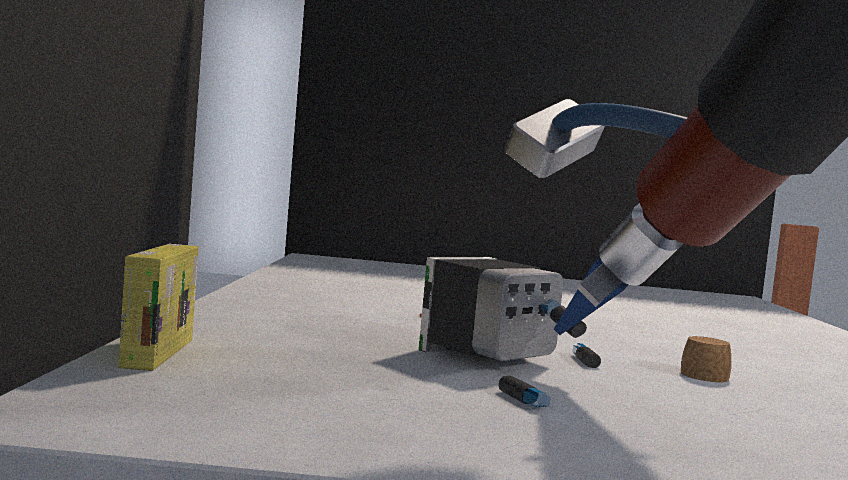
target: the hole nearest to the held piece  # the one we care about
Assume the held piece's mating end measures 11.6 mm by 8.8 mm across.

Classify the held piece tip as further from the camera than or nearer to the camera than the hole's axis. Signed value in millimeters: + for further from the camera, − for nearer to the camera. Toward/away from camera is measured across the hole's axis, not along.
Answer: 0

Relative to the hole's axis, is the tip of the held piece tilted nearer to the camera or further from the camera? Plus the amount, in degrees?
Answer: 12° further

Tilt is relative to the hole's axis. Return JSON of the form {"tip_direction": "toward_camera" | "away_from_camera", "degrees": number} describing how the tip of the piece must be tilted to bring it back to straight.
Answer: {"tip_direction": "toward_camera", "degrees": 12}

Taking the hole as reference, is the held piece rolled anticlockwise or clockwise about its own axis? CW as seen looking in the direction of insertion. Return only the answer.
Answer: anticlockwise

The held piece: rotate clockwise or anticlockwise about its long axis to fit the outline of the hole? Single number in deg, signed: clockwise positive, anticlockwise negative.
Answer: +30

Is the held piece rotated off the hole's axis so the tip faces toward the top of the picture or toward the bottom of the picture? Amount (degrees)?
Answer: 18° up

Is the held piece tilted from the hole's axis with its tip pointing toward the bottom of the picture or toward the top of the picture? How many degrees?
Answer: 18° up

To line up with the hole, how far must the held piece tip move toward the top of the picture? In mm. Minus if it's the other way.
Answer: -5

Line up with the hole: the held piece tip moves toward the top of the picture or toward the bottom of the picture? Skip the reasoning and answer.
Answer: down

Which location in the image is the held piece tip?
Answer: (546, 304)

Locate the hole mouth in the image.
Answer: (543, 309)

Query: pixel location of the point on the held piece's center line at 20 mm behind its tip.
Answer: (560, 315)

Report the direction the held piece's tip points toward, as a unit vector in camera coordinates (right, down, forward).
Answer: [-0.41, -0.37, 0.83]

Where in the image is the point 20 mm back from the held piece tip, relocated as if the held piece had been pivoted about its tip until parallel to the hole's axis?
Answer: (567, 308)

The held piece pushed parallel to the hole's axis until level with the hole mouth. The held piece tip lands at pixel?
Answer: (544, 303)
